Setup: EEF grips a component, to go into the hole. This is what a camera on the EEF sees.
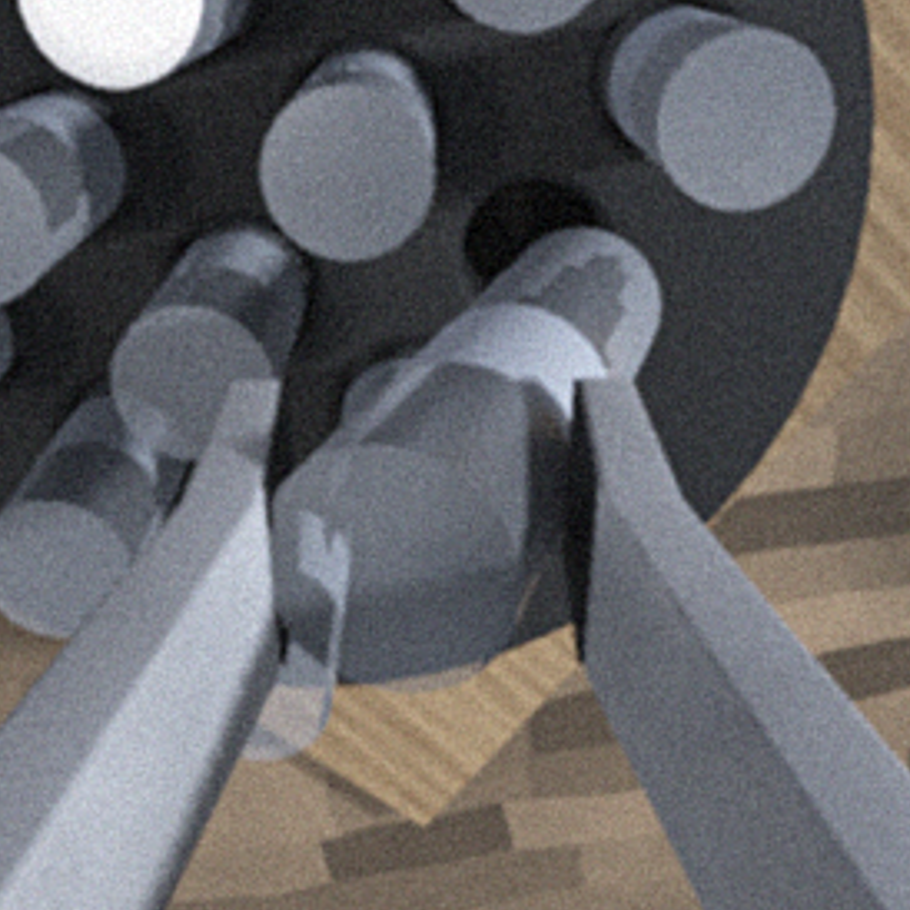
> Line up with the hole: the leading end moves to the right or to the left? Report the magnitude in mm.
Left, 5 mm

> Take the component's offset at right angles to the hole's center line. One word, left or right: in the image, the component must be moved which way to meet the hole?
left

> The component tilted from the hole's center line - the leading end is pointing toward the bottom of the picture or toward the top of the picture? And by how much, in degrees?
Down, 1.0 deg

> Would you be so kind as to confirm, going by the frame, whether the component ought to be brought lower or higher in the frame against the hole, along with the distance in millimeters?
Lower, 1 mm

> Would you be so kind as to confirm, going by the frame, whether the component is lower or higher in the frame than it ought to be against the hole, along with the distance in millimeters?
Higher, 1 mm

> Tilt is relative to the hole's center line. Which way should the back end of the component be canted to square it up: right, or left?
It should be canted right.

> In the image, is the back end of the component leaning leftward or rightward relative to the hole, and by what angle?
Leftward, 16.4°
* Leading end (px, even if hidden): (583, 304)
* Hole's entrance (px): (533, 253)
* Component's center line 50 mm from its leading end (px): (519, 391)
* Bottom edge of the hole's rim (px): (531, 323)
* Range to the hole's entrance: 26.5 cm
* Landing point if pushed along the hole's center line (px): (559, 247)
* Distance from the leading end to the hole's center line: 5 mm
